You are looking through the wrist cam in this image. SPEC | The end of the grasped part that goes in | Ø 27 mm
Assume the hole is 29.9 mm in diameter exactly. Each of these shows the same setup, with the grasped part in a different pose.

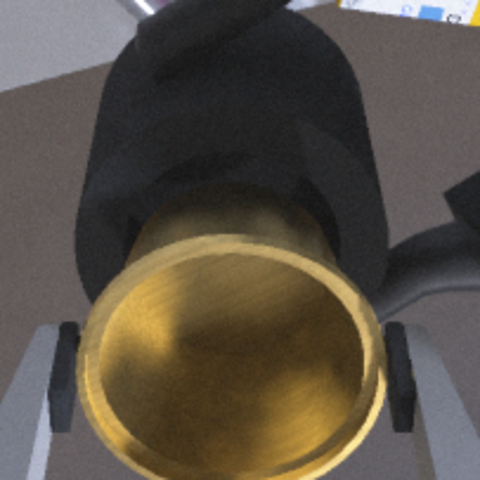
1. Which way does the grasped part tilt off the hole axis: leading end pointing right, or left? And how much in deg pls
0°
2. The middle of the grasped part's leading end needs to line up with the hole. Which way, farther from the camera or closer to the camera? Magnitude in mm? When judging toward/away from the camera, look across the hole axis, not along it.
0.0 mm
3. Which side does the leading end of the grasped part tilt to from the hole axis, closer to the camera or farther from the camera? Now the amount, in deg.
0°
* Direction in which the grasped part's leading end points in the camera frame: [0.00, -0.53, 0.85]

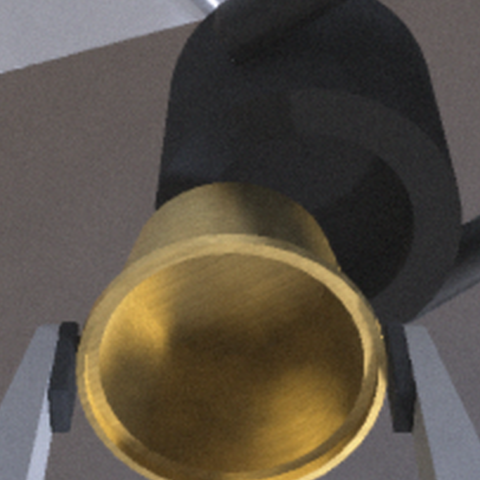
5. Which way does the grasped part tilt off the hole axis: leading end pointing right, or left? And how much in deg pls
1° left
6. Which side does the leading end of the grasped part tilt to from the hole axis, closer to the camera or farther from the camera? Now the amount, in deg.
1° farther
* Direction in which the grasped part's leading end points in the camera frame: [0.00, -0.53, 0.85]

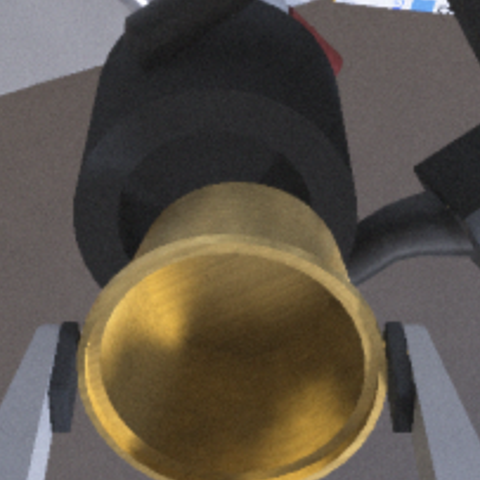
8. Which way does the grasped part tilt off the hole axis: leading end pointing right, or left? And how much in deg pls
3° right
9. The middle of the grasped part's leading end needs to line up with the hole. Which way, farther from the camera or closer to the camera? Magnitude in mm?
6.1 mm farther
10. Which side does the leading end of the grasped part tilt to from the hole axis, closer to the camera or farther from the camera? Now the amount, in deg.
0°
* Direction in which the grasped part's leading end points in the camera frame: [0.05, -0.53, 0.85]

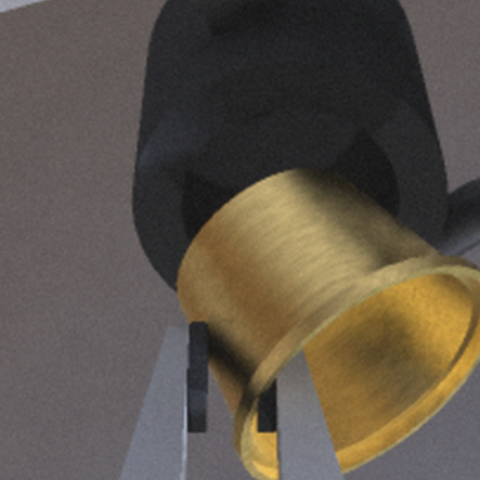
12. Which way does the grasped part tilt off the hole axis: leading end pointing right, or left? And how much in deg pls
29° left
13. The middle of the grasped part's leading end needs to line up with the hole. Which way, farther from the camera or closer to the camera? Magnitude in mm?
0.7 mm farther
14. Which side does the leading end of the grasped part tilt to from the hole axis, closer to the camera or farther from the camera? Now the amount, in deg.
16° closer
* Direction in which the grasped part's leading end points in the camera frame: [-0.50, -0.67, 0.55]

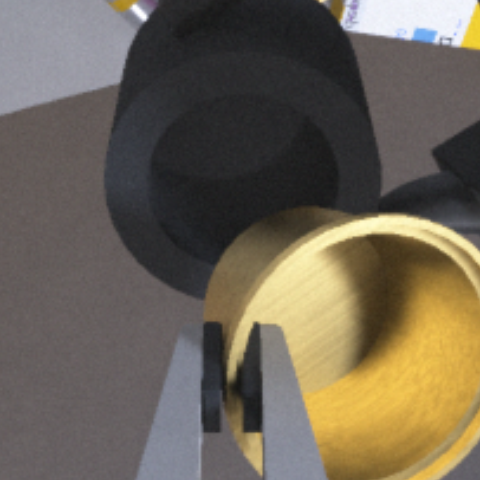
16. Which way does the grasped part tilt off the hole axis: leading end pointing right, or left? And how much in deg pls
19° left
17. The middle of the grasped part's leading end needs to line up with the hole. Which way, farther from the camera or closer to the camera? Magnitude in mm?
2.3 mm closer
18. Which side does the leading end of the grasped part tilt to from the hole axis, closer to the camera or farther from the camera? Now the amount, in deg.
10° farther
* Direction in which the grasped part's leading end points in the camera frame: [-0.32, -0.30, 0.90]

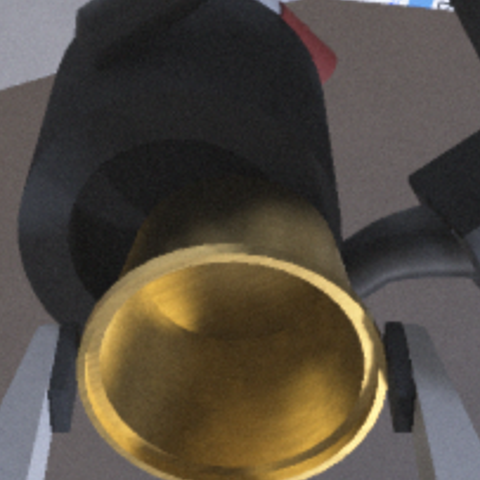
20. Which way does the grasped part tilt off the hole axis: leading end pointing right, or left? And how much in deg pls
1° right
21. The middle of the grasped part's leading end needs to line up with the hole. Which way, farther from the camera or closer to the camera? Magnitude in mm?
2.0 mm closer
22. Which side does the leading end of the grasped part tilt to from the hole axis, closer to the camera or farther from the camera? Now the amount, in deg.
5° closer
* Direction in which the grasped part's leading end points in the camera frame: [0.02, -0.60, 0.80]

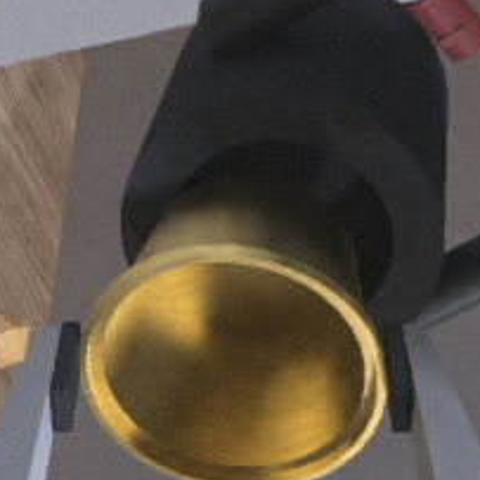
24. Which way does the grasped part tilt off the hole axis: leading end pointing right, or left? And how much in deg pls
2° left
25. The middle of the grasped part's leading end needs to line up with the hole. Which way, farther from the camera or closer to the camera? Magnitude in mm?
3.0 mm closer
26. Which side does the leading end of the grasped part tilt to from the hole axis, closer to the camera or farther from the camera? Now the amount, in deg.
3° closer
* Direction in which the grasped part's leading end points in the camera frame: [0.12, -0.61, 0.78]
